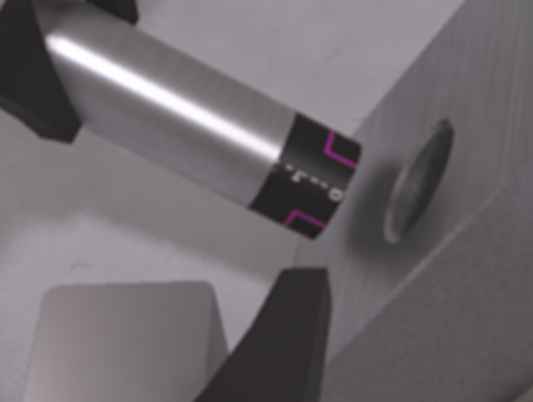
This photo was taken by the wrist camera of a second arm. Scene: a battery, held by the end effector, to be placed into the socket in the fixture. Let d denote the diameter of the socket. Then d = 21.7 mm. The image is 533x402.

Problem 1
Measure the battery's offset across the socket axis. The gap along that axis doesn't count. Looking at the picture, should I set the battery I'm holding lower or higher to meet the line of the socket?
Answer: higher
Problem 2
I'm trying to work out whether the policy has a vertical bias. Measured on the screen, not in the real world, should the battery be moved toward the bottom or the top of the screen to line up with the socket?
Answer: Top
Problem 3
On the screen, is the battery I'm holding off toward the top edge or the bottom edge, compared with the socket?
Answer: bottom
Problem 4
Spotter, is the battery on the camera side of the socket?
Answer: No
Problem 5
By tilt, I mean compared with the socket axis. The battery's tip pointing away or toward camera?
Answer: toward
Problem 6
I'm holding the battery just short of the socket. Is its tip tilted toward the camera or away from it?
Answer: Toward the camera.
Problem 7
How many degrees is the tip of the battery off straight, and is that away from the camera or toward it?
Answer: 5.6°, toward the camera
